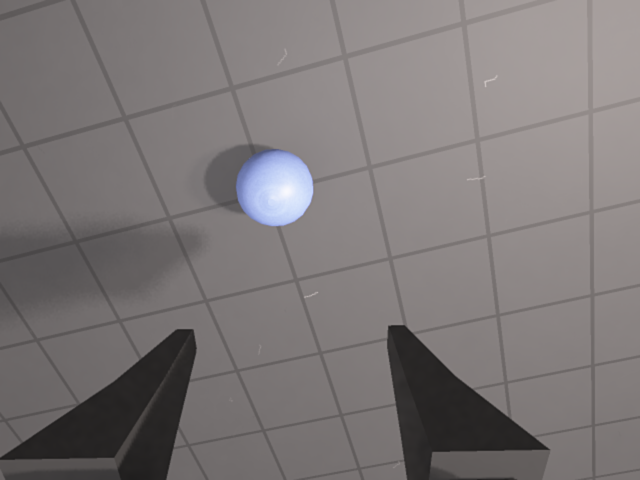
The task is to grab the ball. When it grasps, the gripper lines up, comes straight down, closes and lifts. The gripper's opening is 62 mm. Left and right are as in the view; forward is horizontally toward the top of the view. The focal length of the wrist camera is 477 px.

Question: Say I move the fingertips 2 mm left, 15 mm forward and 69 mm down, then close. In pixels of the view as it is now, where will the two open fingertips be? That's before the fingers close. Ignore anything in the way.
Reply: (223, 211) and (364, 208)

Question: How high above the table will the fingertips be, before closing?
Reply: 42 mm

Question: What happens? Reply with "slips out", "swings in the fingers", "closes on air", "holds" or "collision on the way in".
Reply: closes on air
